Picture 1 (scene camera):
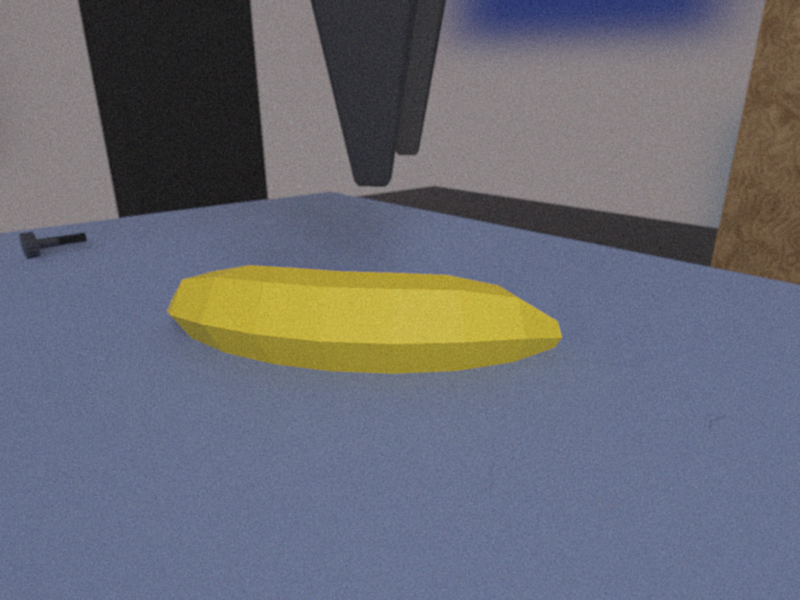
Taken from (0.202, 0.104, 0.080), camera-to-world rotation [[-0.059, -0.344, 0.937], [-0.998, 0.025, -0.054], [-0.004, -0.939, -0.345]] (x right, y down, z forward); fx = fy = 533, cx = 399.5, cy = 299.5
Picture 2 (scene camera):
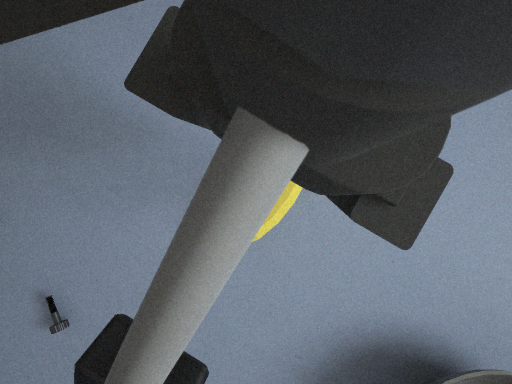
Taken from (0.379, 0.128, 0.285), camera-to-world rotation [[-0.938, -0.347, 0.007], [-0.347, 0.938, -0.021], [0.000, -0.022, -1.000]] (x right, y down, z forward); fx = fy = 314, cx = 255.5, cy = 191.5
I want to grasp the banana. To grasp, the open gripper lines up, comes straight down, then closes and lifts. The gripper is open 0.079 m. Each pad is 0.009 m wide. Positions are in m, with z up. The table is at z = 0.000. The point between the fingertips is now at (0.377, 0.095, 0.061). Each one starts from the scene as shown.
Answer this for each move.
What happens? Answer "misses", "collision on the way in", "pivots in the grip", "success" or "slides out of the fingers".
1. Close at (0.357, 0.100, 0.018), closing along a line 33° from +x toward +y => slides out of the fingers
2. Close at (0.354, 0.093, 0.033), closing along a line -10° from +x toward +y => misses
